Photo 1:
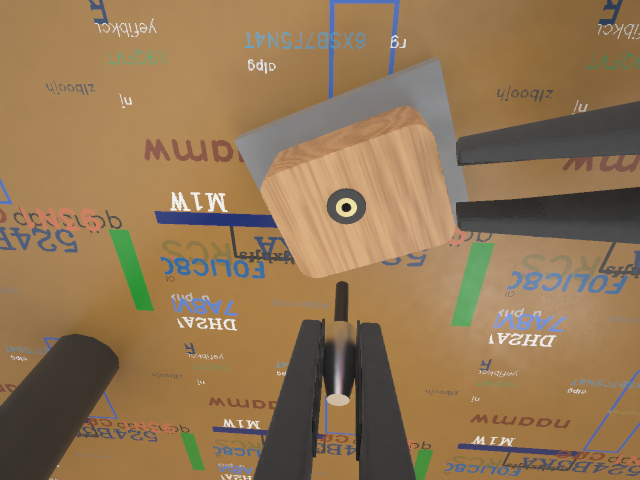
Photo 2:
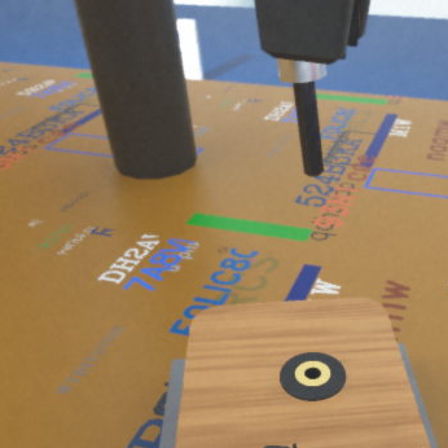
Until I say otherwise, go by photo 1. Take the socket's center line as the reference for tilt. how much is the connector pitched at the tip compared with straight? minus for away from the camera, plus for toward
+6°
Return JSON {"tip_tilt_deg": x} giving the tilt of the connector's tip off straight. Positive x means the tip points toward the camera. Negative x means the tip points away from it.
{"tip_tilt_deg": 6}
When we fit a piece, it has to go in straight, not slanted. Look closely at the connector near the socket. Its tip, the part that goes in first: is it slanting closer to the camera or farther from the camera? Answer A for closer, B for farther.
A
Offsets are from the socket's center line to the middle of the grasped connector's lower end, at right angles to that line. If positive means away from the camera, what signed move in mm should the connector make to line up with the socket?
+0.7 mm
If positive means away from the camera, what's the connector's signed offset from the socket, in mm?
-0.7 mm
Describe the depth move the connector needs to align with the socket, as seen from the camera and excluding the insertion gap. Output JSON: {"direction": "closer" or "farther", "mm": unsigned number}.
{"direction": "farther", "mm": 0.7}
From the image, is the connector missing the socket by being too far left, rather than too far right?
Yes
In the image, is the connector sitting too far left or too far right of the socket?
Left
